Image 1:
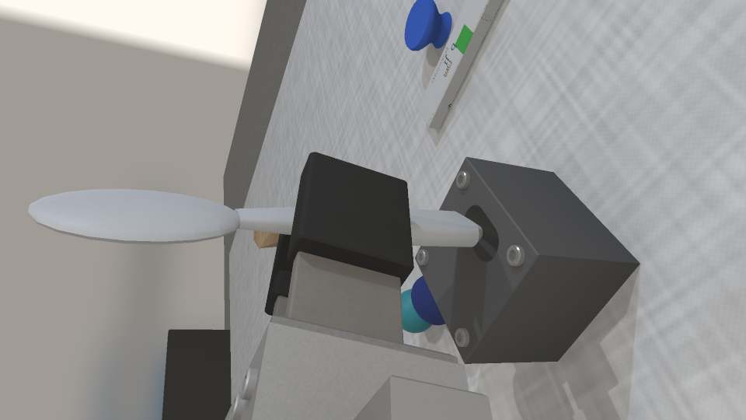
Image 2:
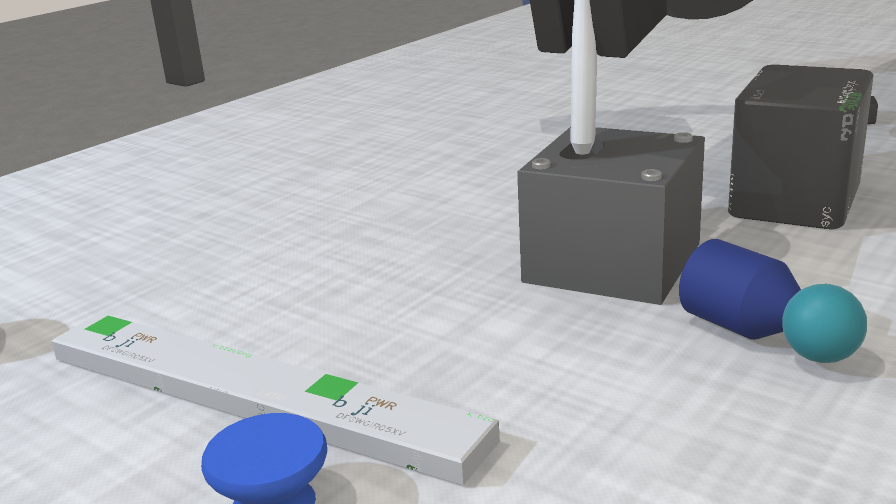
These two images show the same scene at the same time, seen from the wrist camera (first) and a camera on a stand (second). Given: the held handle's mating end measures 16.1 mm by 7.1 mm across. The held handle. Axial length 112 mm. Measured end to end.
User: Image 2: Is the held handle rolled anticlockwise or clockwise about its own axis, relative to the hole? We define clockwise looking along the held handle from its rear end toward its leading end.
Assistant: Anticlockwise
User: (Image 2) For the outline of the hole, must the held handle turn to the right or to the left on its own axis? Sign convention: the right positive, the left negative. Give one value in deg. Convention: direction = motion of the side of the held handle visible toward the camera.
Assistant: -17
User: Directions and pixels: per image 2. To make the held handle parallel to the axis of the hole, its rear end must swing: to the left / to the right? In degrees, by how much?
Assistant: Left, 1°
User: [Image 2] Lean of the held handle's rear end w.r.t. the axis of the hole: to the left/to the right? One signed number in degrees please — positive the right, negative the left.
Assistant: 1
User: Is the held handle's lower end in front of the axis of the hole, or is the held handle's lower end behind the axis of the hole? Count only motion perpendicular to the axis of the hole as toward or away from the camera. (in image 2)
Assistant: In front
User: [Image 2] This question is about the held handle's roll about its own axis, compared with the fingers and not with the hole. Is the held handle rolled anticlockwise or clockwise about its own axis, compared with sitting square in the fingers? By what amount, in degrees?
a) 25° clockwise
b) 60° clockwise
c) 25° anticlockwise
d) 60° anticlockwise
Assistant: c
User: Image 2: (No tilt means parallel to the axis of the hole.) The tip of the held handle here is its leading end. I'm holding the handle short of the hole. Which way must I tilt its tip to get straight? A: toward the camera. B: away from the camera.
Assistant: B
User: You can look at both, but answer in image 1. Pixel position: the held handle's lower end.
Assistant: x=472, y=229
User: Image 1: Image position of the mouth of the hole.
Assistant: x=479, y=232
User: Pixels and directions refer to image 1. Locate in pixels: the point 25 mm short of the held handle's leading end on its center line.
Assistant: x=402, y=226
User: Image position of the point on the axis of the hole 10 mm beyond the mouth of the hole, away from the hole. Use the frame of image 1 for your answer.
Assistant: x=451, y=229
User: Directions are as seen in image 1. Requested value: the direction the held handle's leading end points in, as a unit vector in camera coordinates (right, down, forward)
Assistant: [0.88, 0.05, 0.47]
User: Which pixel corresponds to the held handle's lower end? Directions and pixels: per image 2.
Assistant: x=582, y=150
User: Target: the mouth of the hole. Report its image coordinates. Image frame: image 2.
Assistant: x=582, y=148
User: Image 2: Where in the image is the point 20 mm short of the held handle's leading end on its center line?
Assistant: x=584, y=85
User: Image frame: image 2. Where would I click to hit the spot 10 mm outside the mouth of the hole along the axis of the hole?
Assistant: x=582, y=118
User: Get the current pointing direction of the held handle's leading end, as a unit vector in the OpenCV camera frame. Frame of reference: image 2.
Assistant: [0.03, 0.94, 0.35]
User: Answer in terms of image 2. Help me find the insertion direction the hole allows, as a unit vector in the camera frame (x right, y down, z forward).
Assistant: [0.06, 0.90, 0.42]
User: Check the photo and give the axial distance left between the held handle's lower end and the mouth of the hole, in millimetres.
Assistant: 0.6 mm
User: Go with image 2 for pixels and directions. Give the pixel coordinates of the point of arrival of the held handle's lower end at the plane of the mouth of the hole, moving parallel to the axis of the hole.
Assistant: x=582, y=152
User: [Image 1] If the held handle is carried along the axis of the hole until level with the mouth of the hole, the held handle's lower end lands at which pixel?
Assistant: x=474, y=229
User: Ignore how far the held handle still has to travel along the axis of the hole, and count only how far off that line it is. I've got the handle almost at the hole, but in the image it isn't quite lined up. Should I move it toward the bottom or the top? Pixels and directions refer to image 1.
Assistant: bottom
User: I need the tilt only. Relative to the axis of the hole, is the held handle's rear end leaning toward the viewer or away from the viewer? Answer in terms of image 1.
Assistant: Toward
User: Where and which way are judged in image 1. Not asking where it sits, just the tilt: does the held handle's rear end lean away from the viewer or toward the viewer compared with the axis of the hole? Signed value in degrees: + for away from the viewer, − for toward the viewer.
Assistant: -4
